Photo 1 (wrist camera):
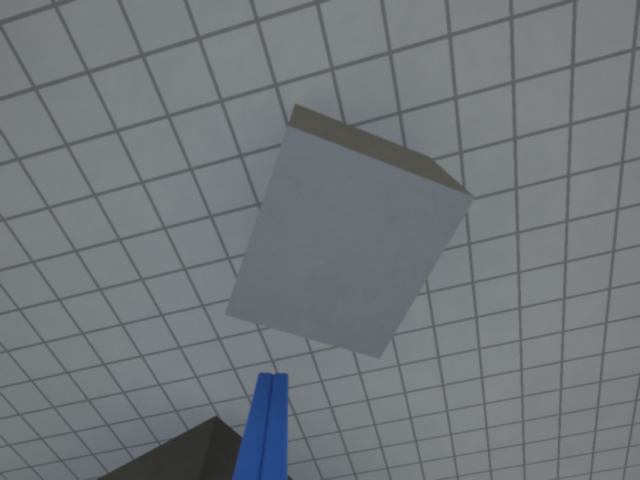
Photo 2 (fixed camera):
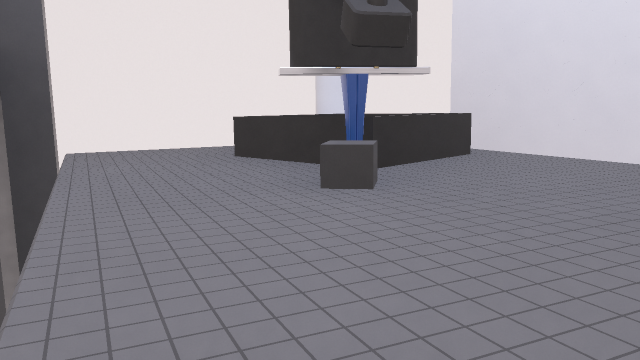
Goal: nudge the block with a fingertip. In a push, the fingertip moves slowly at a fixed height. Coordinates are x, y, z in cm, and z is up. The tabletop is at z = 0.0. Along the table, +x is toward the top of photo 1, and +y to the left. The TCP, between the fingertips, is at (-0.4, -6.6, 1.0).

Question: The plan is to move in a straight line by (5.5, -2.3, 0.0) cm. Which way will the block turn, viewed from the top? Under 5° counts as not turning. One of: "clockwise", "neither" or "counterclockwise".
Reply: counterclockwise

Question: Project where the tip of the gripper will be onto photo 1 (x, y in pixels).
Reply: (346, 242)

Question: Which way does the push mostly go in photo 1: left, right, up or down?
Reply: up

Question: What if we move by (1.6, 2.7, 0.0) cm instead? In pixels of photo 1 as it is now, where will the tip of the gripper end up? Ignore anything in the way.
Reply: (189, 352)
